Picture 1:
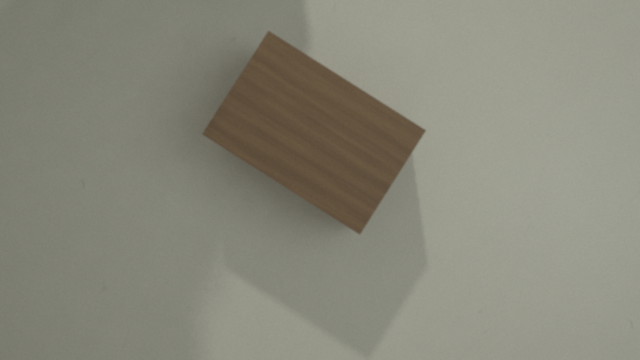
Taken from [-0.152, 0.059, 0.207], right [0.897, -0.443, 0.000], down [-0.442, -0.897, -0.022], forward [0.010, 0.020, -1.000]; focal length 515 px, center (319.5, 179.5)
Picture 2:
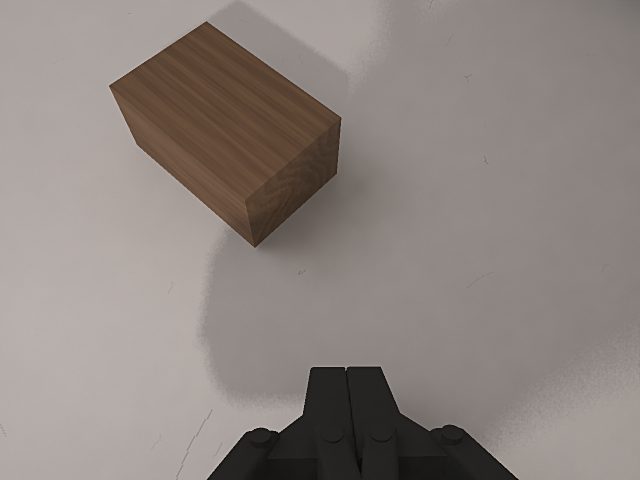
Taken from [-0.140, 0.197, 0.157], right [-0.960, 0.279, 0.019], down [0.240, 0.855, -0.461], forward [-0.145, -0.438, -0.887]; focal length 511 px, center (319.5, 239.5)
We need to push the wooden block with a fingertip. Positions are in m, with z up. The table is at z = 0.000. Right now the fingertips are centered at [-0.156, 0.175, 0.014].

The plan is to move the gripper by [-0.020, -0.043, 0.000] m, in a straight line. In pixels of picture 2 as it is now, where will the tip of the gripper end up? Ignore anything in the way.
[364, 244]

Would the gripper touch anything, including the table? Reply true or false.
false

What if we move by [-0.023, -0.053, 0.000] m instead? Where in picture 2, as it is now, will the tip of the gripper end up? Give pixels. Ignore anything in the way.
[362, 214]
